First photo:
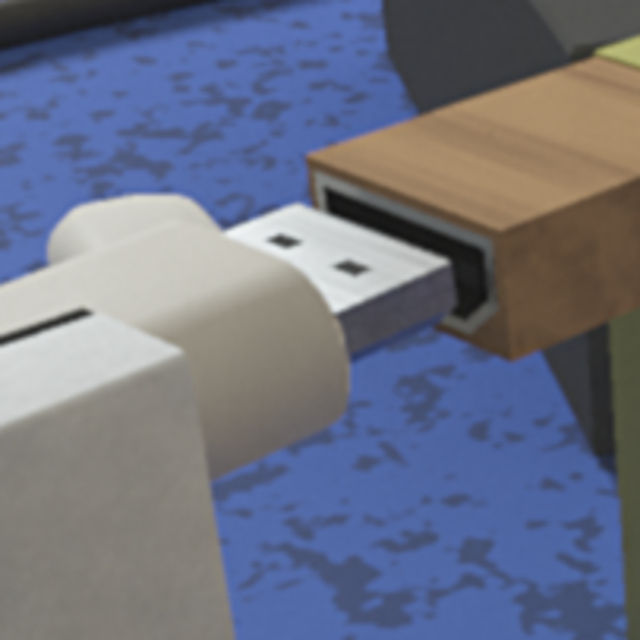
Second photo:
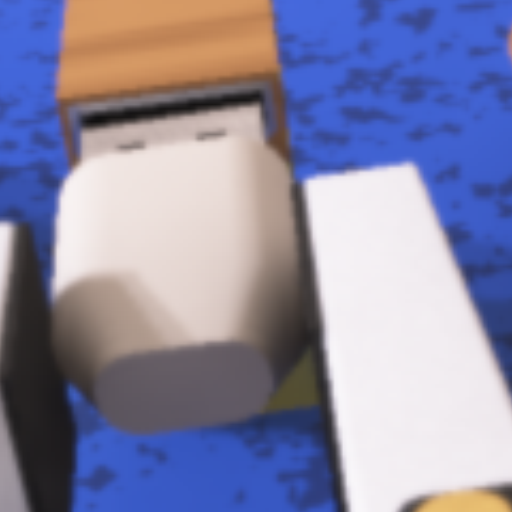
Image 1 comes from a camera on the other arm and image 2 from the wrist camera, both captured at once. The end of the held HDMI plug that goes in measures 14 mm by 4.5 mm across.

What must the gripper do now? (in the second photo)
It's lined up and straight, so slide it straight in.

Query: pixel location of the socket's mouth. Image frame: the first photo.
x=406, y=257

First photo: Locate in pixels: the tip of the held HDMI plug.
x=380, y=266

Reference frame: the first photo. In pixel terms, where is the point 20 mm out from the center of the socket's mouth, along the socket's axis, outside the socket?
x=121, y=366

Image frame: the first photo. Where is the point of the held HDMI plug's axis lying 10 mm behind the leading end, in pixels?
x=243, y=325

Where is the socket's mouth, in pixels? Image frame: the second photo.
x=174, y=130

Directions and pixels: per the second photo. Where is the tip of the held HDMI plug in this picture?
x=175, y=141

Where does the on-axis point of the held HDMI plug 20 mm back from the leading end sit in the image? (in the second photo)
x=179, y=279

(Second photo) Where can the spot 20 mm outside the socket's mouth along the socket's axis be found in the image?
x=177, y=257

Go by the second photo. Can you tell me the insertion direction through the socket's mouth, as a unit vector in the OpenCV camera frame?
[-0.06, -0.47, 0.88]

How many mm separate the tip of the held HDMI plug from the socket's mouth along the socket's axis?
2 mm

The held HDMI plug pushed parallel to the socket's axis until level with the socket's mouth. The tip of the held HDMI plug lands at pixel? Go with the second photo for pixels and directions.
x=174, y=130

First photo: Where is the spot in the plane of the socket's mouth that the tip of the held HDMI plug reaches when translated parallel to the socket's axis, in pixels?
x=406, y=256

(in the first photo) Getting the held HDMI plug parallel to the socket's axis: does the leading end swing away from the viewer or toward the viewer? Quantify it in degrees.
1° away
